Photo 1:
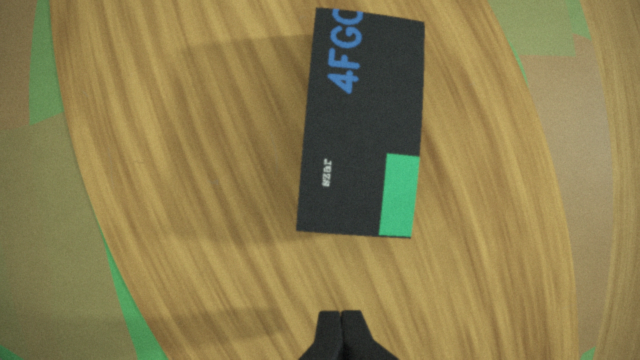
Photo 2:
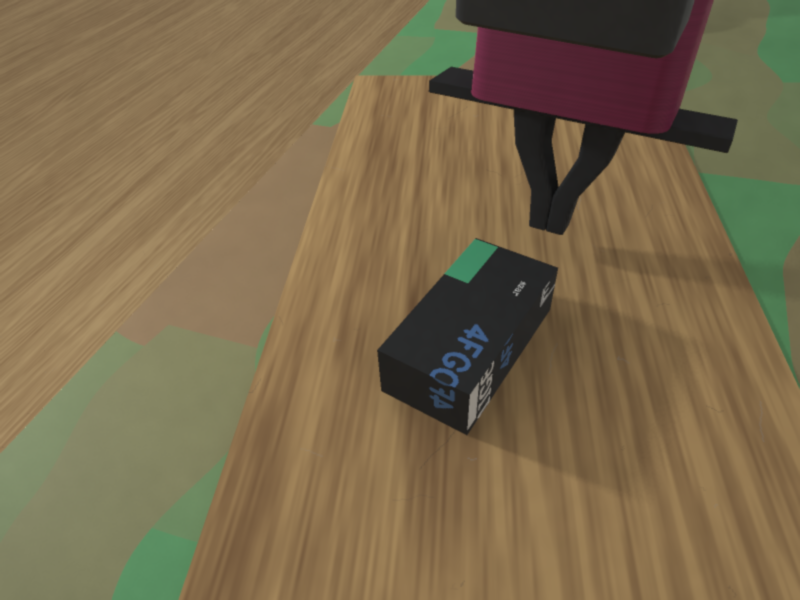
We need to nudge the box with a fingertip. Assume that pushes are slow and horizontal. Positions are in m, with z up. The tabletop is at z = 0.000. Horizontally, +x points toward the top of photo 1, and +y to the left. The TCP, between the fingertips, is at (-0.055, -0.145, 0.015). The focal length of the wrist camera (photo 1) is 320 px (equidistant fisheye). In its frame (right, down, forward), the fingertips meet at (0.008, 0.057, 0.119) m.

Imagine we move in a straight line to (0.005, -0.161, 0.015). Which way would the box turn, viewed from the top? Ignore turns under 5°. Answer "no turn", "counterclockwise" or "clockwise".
counterclockwise

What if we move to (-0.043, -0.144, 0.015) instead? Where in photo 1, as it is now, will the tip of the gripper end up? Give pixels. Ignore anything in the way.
(336, 295)

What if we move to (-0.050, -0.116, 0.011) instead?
(266, 308)
